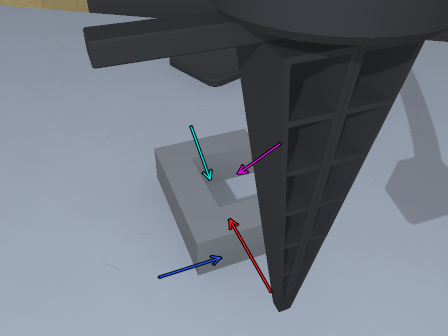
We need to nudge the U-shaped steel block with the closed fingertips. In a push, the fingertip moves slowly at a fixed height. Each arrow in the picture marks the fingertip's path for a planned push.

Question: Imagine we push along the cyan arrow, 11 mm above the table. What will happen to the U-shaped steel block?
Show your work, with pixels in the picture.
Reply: The push goes from (191, 126) to (209, 179).
In the picture, it goes mostly down.
The center of mass is at (215, 194).
The push's line passes through the center of mass.
Pushing down, through the center of mass, slides it with almost no turn.
Answer: It slides along with almost no turn.
